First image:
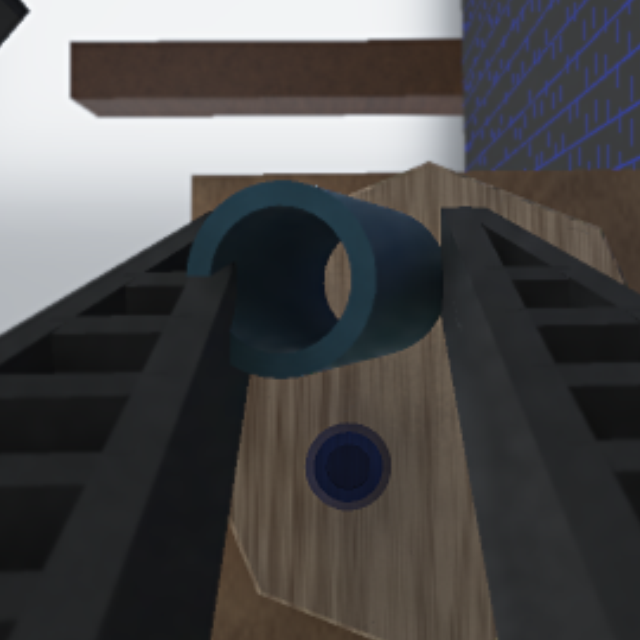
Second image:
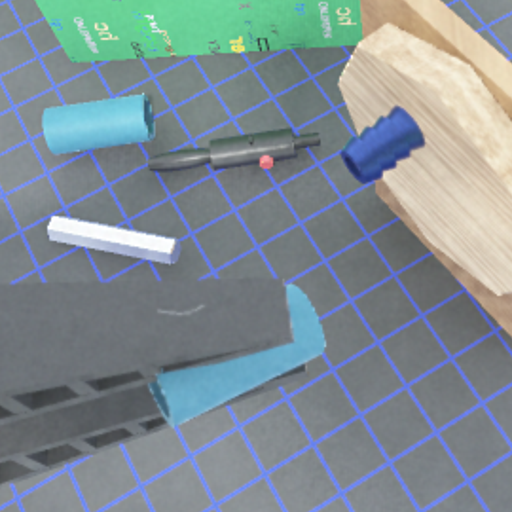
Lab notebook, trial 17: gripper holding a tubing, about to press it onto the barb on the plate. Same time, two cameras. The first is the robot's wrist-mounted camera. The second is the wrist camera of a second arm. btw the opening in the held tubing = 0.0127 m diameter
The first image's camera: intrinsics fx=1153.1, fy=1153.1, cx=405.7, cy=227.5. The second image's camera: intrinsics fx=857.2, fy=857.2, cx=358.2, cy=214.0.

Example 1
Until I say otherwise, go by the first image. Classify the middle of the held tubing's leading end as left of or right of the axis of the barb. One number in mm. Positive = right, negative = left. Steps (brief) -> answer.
Leading end at (376, 281), barb at (348, 466)
Gap along the axis ≈ 31.0 mm
Pushed straight on, it lands at (372, 311)
Its miss has a component of 22.7 px right
Scale that way ≈ 7.14 px/mm
Offset = 22.7 / 7.14 = 3.2 mm
Answer: 3.2

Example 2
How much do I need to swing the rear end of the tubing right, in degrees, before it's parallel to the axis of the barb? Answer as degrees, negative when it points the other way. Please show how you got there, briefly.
Leading end at (376, 281)
30 mm back along its center line: (298, 279)
If it were straight, that would be at (383, 234)
The difference has a component of 84.8 px left
At about 11.12 px/mm, that's 84.8 / 11.12 = 7.6 mm
Its rear end leans asin(7.6 / 30) = 15° that way, so its leading end points right
Answer: 15

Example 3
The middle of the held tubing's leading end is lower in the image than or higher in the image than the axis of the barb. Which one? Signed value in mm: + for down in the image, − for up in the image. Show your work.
Leading end at (376, 281), barb at (348, 466)
Gap along the axis ≈ 31.0 mm
Pushed straight on, it lands at (372, 311)
Its miss has a component of 155.1 px up in the image
Scale that way ≈ 7.2 px/mm
Offset = 155.1 / 7.2 = 21.5 mm
Answer: -21.5

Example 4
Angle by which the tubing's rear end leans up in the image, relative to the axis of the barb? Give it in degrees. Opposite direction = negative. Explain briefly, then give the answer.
Leading end at (376, 281)
30 mm back along its center line: (298, 279)
If it were straight, that would be at (383, 234)
The difference has a component of 43.2 px down in the image
At about 10.96 px/mm, that's 43.2 / 10.96 = 3.9 mm
Its rear end leans asin(3.9 / 30) = 7° that way, so its leading end points up in the image
Answer: -7
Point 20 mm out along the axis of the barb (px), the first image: (347, 469)
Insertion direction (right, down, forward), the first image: [-0.05, 0.18, 0.98]
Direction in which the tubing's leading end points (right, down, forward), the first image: [0.21, 0.05, 0.98]
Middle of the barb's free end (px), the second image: (353, 167)
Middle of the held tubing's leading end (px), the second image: (305, 318)
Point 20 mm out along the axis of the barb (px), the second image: (285, 216)
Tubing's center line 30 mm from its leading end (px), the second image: (180, 377)
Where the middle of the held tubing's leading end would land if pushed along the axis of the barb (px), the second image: (412, 236)
